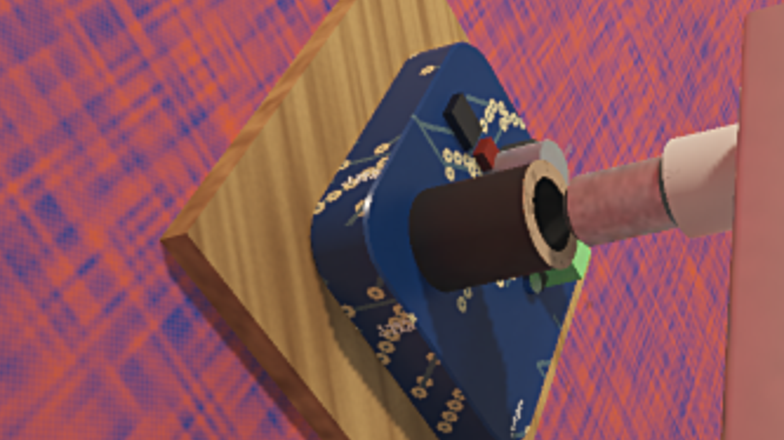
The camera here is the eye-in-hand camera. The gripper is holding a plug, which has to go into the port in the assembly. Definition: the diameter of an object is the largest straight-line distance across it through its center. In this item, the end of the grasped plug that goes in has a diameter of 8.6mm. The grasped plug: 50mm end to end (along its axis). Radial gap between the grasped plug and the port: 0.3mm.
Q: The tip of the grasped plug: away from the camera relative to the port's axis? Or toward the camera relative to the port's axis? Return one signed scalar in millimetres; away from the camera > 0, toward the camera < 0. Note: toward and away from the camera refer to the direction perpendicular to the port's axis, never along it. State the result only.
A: 1
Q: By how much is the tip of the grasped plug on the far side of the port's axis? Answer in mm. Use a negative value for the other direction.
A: 1
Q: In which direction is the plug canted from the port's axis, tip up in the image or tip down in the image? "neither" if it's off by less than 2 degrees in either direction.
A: neither
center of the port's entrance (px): (551, 214)
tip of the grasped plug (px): (574, 213)
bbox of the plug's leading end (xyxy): [562, 188, 586, 238]
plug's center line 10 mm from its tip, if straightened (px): (652, 195)
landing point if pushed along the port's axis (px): (554, 218)
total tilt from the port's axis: 0 degrees
